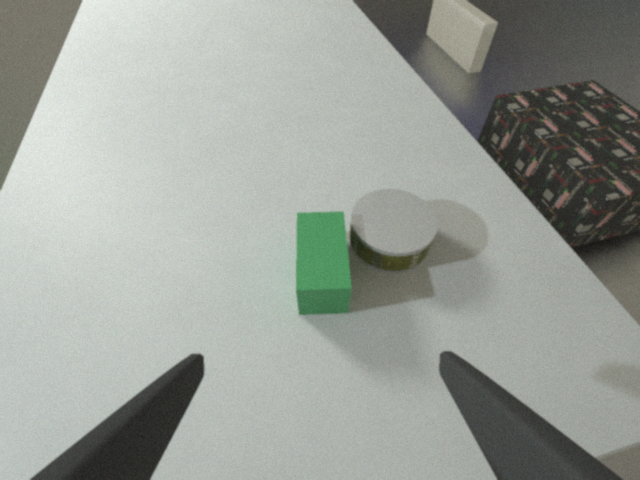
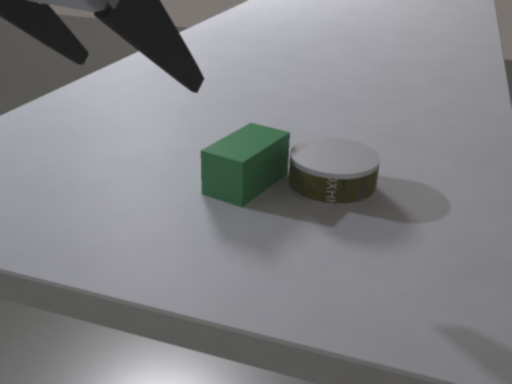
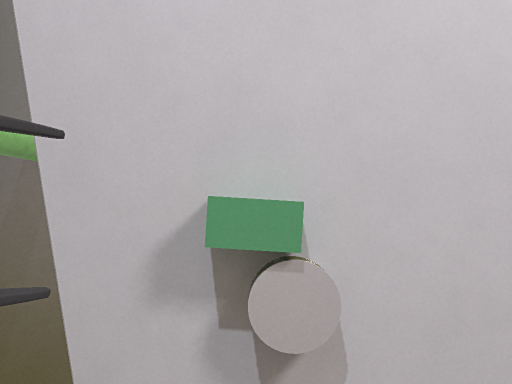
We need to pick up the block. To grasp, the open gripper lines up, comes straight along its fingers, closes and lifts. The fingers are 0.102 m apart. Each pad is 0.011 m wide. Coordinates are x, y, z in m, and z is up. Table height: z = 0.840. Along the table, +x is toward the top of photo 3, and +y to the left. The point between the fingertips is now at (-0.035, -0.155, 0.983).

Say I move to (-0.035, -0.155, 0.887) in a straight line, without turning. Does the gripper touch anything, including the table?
No
